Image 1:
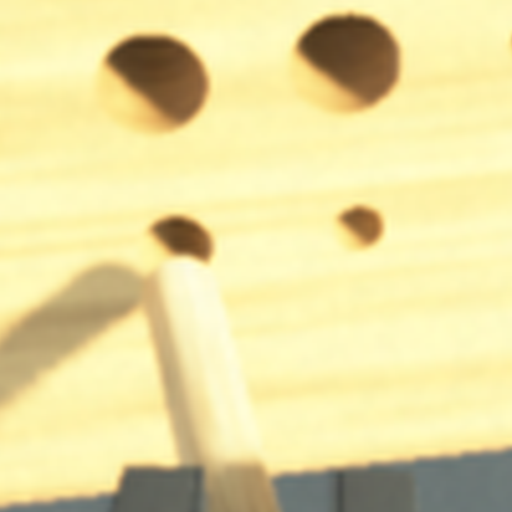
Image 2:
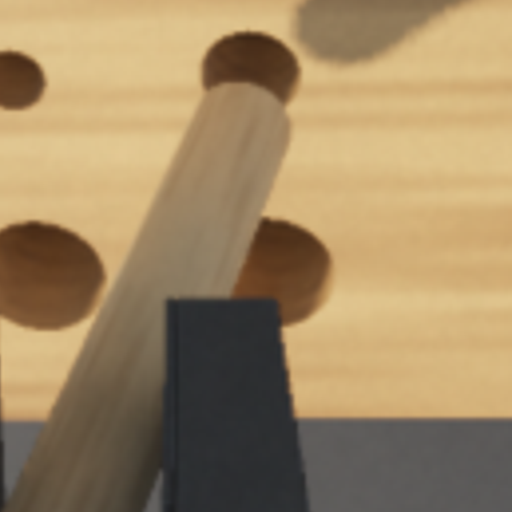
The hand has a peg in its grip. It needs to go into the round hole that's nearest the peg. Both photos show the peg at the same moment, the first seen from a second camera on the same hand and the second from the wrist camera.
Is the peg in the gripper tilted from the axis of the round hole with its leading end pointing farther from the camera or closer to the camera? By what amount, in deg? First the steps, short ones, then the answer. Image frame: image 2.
If it were straight, the peg would be seen about 32° from end-on
It's seen about 31° from end-on
Its back end leans 32 - 31 = 1° closer to the camera, so its leading end points farther from the camera
=> Farther, 1°
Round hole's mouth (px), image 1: (176, 248)
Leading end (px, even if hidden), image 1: (177, 288)
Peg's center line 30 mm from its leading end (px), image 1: (225, 481)
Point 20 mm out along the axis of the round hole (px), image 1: (180, 358)
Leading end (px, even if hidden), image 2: (242, 124)
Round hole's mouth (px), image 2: (250, 74)
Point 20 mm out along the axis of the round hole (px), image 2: (228, 210)
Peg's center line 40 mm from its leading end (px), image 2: (116, 415)
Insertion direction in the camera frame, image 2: [0.10, -0.55, 0.83]
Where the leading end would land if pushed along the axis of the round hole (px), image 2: (250, 75)
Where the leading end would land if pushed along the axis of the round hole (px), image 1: (176, 247)
